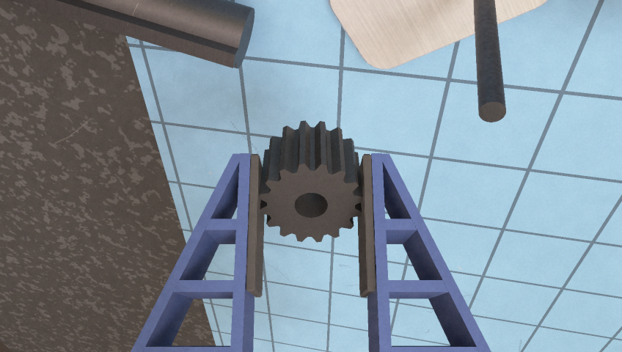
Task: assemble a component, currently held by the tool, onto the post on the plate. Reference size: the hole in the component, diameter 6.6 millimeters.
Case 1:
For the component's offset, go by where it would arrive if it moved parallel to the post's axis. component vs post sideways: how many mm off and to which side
35.4 mm, left

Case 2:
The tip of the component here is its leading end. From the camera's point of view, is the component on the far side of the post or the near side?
The far side

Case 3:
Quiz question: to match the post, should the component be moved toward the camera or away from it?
Toward it

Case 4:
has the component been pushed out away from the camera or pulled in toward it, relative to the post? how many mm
pushed out away from the camera, 15.9 mm

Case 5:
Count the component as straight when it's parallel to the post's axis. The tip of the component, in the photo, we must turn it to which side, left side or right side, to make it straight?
right

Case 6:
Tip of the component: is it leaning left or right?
Left.

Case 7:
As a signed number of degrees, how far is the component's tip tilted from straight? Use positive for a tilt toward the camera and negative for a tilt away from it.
-7.9°
